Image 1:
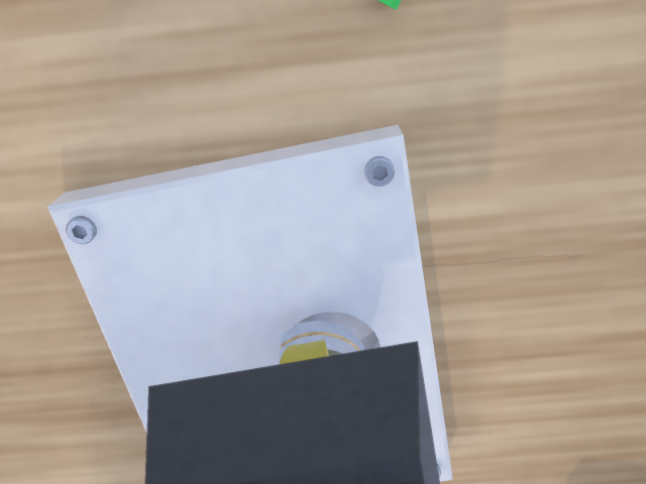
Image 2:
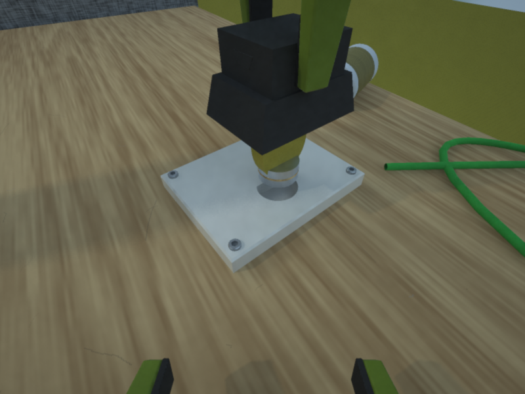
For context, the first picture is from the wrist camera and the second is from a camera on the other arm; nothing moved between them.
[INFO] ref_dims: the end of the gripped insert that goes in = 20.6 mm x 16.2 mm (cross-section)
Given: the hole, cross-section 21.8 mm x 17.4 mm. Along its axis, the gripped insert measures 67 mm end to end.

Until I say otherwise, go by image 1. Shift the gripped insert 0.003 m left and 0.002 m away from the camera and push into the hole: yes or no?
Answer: No. That move goes the wrong way. Move the gripped insert 0.003 m right and 0.002 m away from the camera. Then push it straight in.
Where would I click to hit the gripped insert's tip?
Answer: (318, 360)
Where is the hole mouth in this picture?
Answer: (331, 354)
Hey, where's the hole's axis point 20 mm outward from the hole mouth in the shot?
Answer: (333, 417)
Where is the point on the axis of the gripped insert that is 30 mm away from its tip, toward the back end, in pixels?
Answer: (318, 470)
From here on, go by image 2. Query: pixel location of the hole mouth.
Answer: (277, 185)
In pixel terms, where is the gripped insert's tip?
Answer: (277, 175)
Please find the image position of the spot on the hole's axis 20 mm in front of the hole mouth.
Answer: (278, 154)
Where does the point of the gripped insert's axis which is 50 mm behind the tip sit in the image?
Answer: (282, 77)
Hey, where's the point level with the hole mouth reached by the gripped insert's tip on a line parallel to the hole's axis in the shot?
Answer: (277, 181)
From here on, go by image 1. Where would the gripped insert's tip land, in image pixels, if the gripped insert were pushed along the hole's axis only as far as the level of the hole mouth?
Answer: (318, 347)
